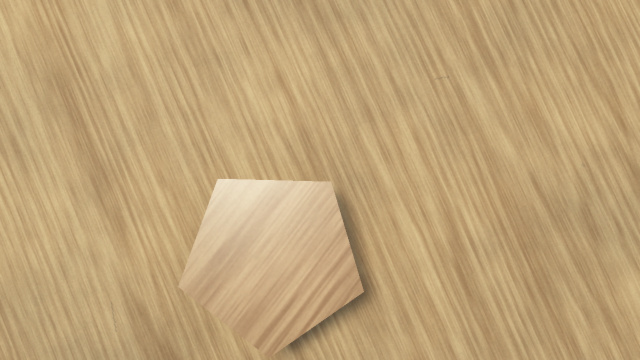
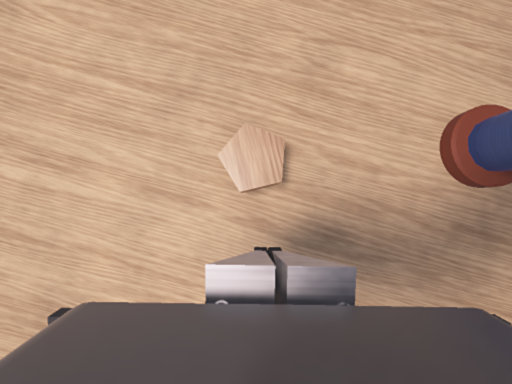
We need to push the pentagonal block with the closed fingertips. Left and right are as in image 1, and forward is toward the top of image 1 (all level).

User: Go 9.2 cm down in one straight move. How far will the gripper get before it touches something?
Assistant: All the way
